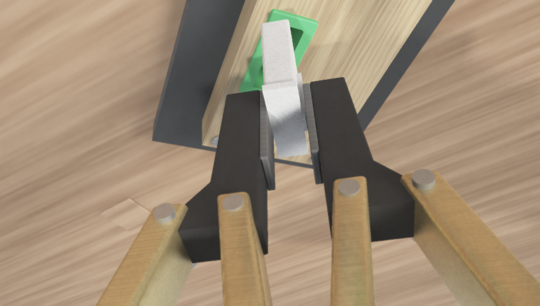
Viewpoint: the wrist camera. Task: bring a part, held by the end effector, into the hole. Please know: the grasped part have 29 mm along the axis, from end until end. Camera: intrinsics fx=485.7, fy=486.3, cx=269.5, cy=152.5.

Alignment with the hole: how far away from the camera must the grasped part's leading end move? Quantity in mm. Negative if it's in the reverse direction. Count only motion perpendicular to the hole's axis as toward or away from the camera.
9.0
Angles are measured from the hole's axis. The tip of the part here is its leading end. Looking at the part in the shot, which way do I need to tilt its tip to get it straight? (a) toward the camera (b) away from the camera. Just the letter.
b
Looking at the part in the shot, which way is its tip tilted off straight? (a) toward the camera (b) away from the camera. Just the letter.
a
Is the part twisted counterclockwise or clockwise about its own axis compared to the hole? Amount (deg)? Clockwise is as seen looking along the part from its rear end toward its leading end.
Counterclockwise, 30 deg
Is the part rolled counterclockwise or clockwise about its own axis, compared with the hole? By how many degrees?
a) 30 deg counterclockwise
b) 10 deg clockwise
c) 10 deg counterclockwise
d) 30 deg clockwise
a
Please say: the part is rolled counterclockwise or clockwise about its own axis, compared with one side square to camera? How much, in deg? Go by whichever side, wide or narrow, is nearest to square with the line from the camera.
Counterclockwise, 4 deg
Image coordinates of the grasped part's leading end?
[280, 55]
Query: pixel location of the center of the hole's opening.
[277, 60]
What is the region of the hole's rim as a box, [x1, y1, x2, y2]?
[252, 23, 304, 92]
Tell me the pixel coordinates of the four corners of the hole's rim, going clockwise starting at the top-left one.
[279, 23], [304, 30], [275, 92], [252, 87]
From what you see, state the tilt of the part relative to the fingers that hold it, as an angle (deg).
11 deg
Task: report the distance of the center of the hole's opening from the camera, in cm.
17.0 cm
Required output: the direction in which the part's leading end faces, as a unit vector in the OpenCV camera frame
[-0.05, -0.78, 0.63]
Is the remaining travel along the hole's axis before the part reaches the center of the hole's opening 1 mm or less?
No
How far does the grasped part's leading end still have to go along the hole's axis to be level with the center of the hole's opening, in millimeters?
9.9 mm
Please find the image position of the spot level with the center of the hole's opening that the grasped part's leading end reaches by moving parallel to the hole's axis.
[277, 37]
